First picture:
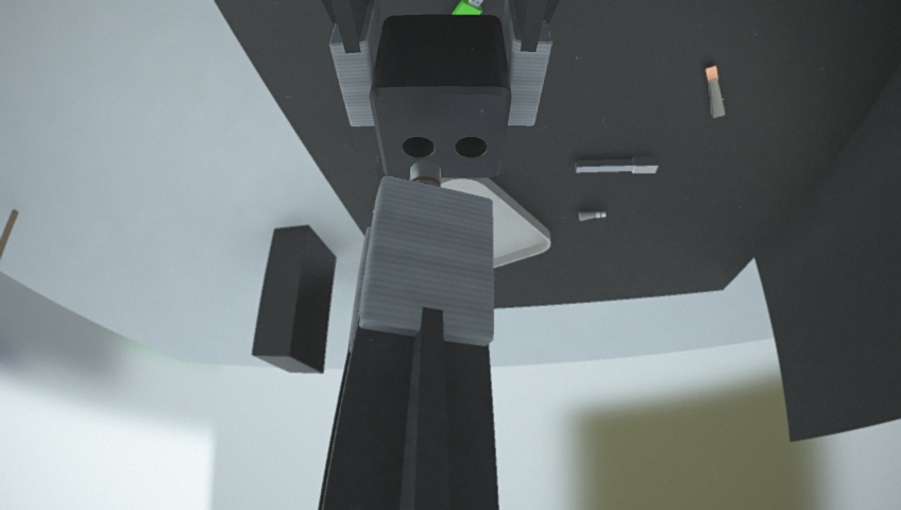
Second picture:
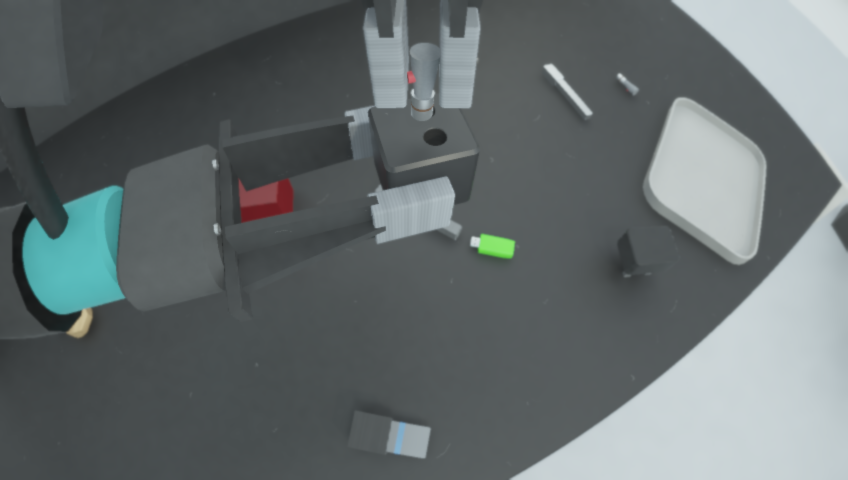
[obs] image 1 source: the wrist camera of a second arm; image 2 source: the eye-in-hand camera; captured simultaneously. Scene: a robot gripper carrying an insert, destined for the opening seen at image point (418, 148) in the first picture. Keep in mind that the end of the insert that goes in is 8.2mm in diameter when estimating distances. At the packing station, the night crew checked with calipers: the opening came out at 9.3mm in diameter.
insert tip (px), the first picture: (425, 169)
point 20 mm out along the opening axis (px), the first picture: (415, 205)
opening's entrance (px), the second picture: (435, 136)
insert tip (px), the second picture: (421, 113)
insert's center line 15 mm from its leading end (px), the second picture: (423, 84)
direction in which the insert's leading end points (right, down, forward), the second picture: [-0.05, 0.45, 0.89]
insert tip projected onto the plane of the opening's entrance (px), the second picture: (421, 134)
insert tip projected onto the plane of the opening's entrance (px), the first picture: (427, 136)

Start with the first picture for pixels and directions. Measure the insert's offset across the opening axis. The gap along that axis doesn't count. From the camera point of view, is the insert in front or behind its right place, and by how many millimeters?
In front, 5 mm

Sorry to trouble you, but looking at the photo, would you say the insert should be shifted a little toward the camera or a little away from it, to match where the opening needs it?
away

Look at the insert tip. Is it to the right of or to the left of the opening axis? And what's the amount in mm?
2 mm right

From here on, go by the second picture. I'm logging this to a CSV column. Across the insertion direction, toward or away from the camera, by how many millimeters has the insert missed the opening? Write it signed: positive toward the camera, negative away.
-1

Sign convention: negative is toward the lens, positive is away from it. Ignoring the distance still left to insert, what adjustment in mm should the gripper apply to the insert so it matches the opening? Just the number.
-1
